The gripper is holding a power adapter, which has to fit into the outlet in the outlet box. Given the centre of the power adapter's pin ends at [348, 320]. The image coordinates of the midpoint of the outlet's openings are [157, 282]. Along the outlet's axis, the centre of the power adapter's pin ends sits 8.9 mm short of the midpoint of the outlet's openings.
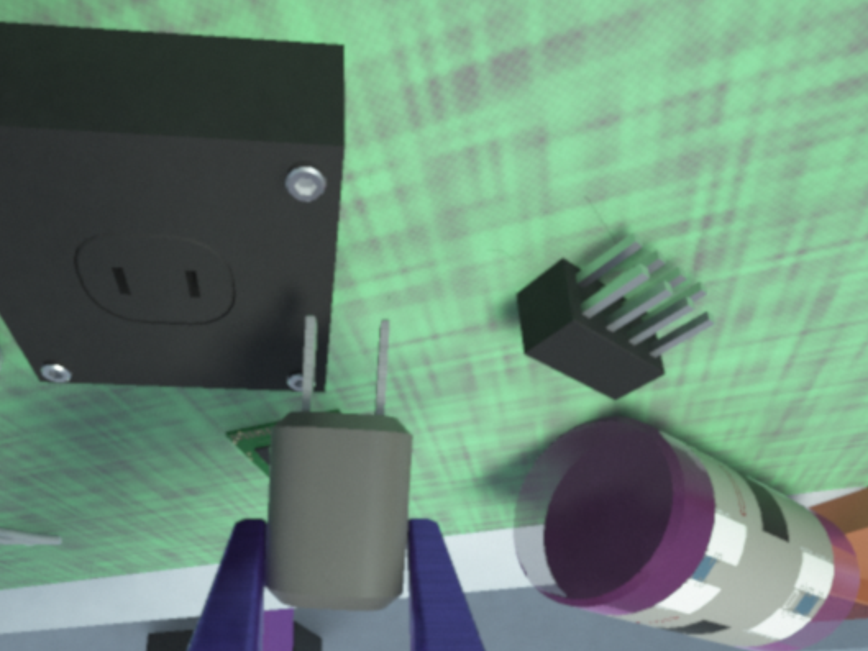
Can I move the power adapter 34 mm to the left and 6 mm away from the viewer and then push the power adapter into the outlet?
No. Tilt the power adapter's rear end 27° toward the viewer, pivoting on its tip. Twist it 4° clockwise, as seen from its rear end. Then make that move, and guide it straight in.
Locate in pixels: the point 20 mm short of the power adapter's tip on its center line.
[342, 436]
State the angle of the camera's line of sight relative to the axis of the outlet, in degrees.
49°
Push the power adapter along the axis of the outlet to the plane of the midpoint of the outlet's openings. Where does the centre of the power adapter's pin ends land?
[347, 280]
